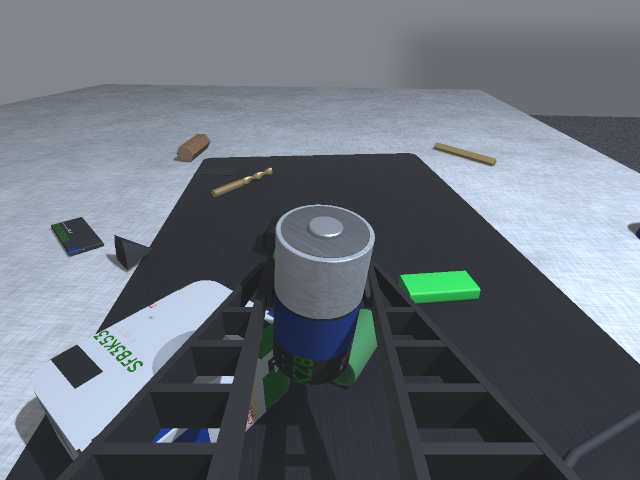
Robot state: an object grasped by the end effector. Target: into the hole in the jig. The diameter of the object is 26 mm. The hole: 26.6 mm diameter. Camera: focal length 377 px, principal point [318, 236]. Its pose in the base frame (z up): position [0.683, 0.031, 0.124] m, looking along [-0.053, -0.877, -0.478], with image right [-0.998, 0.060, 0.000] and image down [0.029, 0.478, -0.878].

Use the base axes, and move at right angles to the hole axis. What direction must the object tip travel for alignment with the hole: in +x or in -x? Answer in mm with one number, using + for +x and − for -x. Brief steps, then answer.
Move right ≈ -38.8 mm, along [-0.98, -0.17, 0.00]
Move away from the camera ≈ 8.5 mm, along [0.17, -0.98, 0.00]
x: -38.8 × -0.98 + 8.5 × 0.17 = 39.5 mm
Final answer: +39.5
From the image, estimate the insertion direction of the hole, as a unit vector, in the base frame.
[0.00, 0.00, -1.00]
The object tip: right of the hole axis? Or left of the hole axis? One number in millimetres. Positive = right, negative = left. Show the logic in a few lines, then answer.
Tip at [311, 350], hole at [194, 356]
Gap along the axis ≈ 1.9 mm
Pushed straight in, it lands at [311, 354]
Its miss has a component of 117.0 px right
Scale that way ≈ 3.02 px/mm
Offset = 117.0 / 3.02 = 38.7 mm
Final answer: +38.7
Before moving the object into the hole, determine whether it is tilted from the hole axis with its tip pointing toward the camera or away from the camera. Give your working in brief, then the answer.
Tip at [311, 350]
50 mm back along its center line: [325, 229]
If it were straight, that would be at [309, 217]
The difference has a component of 12.6 px toward the camera
At about 1.84 px/mm, that's 12.6 / 1.84 = 6.8 mm
Its tail end leans asin(6.8 / 50) = 8° that way, so its tip points away from the camera
Final answer: Away
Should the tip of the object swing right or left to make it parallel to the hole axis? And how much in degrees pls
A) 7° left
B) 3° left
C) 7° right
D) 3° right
D
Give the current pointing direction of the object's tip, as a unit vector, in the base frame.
[0.08, -0.12, -0.99]
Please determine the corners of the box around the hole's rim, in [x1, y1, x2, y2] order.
[152, 329, 234, 389]
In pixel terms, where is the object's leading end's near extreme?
[320, 385]
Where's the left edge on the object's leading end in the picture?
[273, 356]
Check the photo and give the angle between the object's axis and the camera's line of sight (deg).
38
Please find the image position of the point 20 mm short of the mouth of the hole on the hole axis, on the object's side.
[184, 310]
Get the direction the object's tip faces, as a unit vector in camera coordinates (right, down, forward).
[-0.09, 0.81, 0.58]
